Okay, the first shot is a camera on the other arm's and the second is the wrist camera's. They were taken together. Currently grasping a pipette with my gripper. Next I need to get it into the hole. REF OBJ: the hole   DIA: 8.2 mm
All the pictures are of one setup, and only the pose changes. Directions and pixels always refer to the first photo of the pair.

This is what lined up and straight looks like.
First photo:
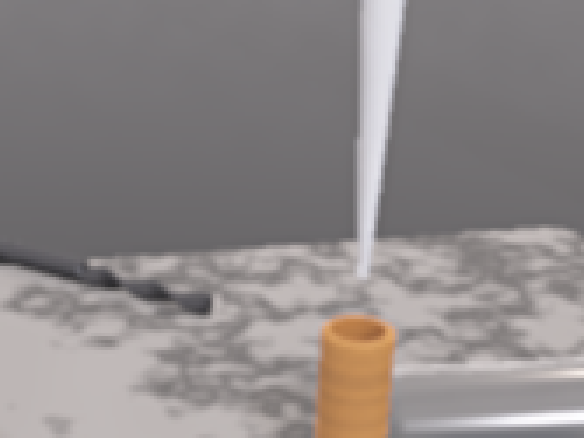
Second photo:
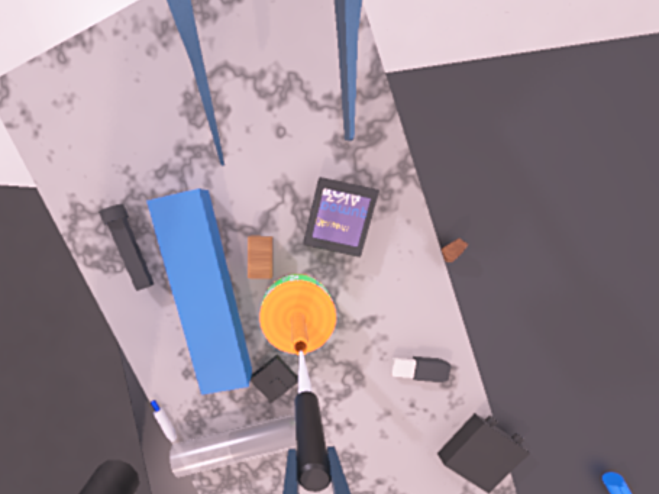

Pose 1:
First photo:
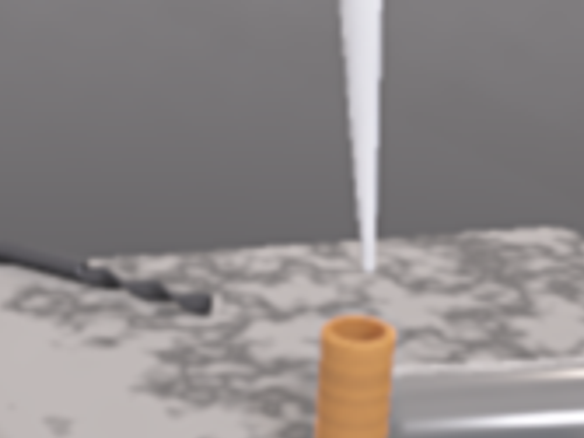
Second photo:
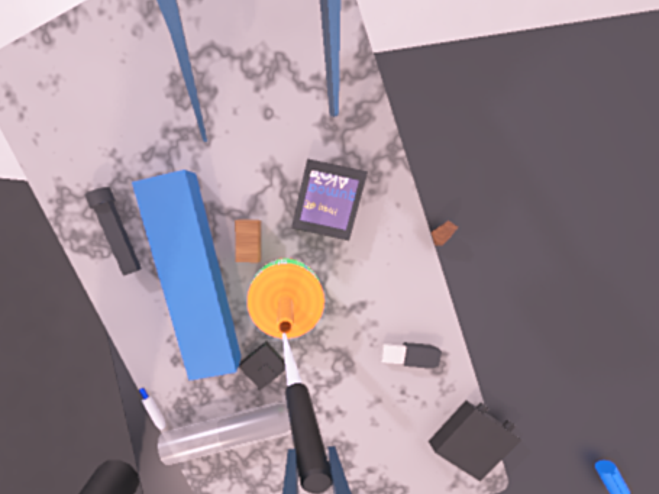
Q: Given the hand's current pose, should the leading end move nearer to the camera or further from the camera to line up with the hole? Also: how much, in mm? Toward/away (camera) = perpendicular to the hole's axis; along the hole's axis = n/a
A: nearer, 1.4 mm

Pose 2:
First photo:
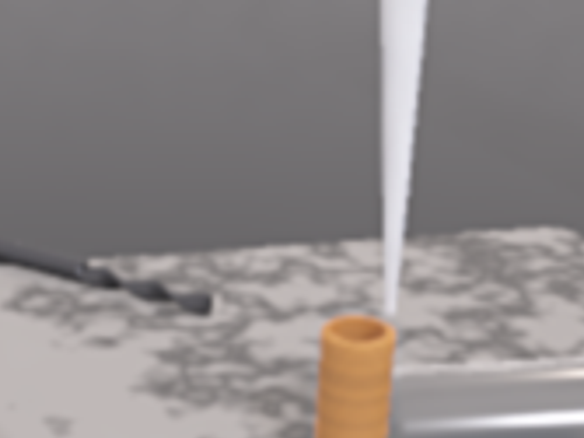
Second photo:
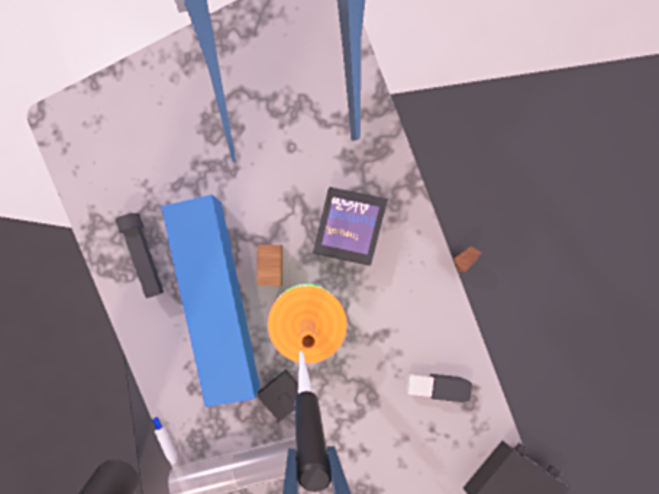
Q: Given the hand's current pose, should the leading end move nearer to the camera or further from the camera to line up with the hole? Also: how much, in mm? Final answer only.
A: nearer, 6.3 mm

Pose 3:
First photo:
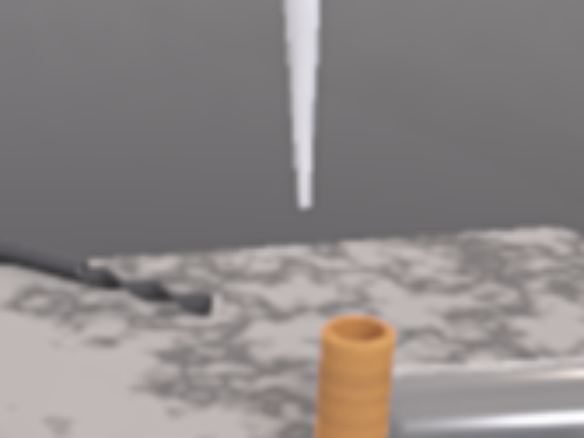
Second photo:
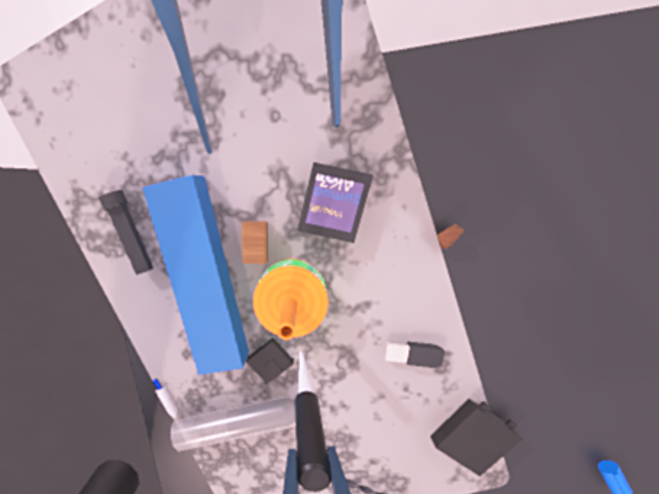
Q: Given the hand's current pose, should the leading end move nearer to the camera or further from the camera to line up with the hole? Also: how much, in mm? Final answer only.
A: nearer, 6.7 mm

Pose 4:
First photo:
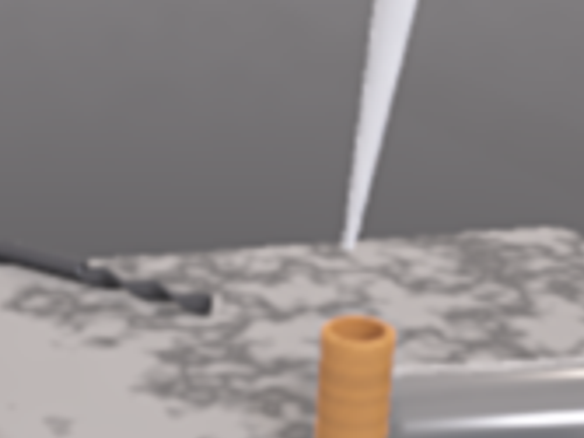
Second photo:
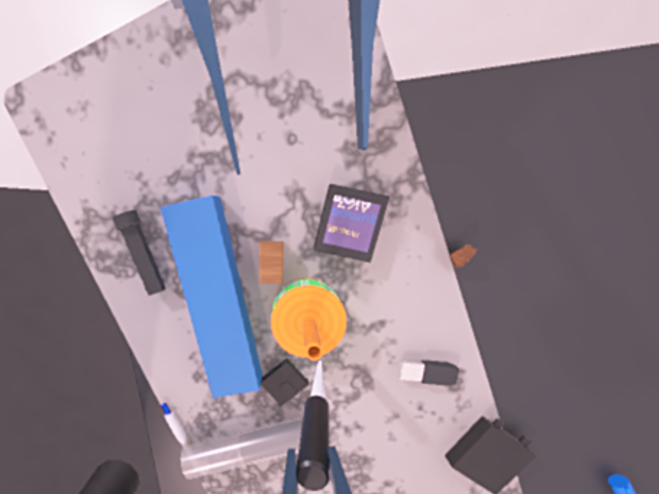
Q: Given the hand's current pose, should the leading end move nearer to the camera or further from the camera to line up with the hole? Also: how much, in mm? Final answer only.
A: nearer, 0.7 mm
